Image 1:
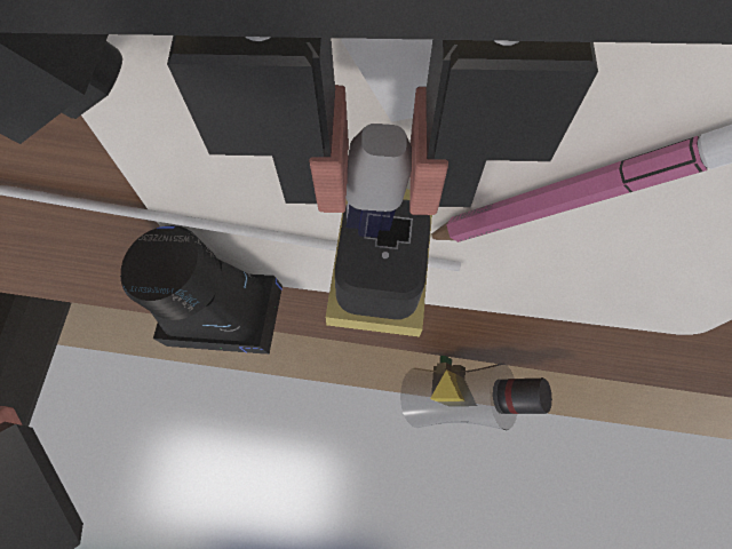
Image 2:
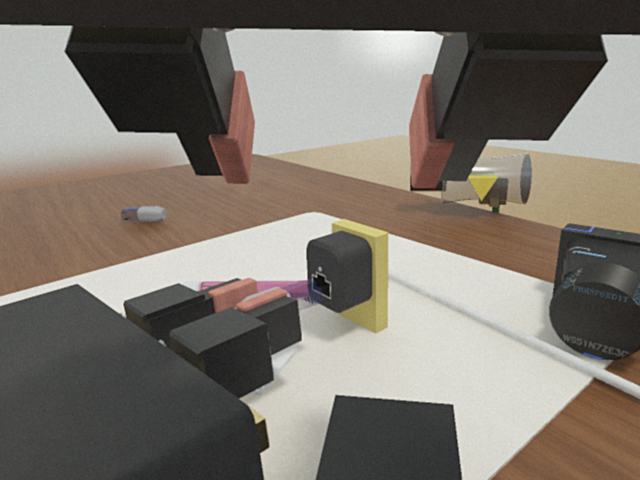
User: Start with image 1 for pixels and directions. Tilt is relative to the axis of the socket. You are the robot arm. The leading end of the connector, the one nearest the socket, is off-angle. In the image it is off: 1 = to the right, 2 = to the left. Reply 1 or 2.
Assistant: 2
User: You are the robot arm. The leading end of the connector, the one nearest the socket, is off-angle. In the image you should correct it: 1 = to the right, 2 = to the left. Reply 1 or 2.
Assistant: 1
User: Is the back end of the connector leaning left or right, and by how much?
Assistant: Right, 3.7°
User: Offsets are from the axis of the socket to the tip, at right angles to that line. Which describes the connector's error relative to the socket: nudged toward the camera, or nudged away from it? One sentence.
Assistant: It's nudged toward the camera.
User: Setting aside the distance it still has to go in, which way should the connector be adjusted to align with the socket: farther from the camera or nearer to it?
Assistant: Farther
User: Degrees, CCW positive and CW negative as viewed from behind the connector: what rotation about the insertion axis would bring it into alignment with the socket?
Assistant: -5.2°
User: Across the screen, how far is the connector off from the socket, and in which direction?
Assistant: 5.9 mm to the left
